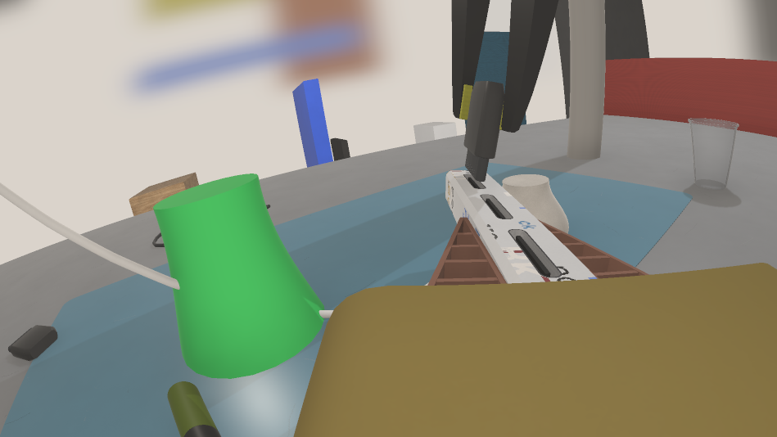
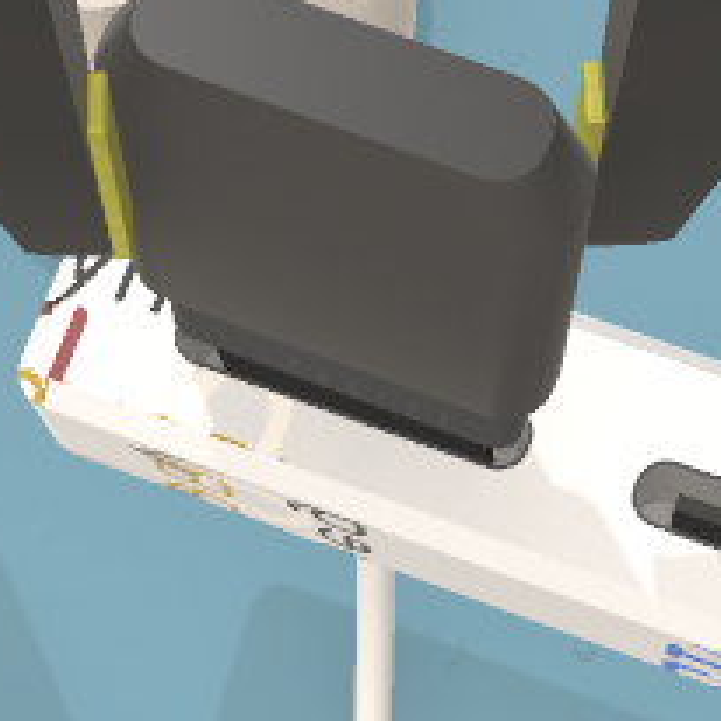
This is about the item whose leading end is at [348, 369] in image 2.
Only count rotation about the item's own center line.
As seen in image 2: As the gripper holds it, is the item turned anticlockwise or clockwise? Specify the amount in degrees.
23 degrees clockwise
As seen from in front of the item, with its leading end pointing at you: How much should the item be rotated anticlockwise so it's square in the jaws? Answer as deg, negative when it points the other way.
-23
